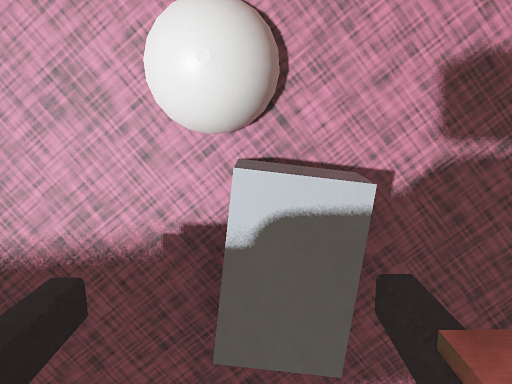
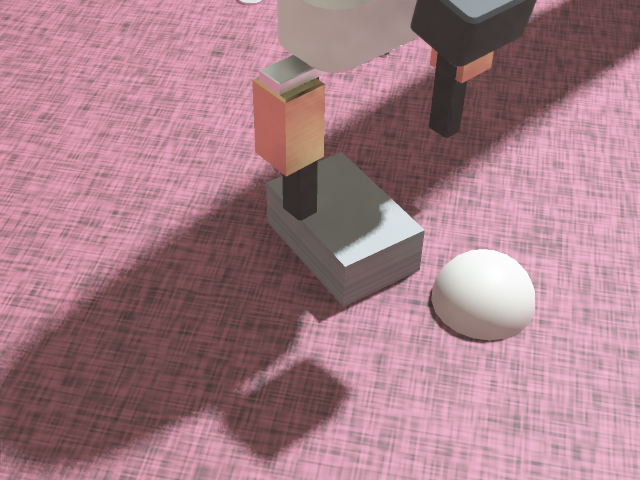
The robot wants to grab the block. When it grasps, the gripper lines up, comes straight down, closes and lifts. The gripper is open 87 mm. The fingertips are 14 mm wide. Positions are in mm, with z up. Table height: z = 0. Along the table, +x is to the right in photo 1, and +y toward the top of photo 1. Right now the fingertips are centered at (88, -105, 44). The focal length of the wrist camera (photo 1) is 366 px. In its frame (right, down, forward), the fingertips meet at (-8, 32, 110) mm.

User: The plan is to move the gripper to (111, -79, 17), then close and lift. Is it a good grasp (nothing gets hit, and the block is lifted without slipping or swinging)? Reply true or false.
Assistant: true

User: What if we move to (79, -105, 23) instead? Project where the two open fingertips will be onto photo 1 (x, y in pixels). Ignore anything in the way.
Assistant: (87, 270) and (330, 267)

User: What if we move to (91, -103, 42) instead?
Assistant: (97, 290) and (383, 286)

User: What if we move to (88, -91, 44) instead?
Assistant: (82, 256) and (378, 252)

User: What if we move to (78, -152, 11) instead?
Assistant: (106, 364) and (317, 363)
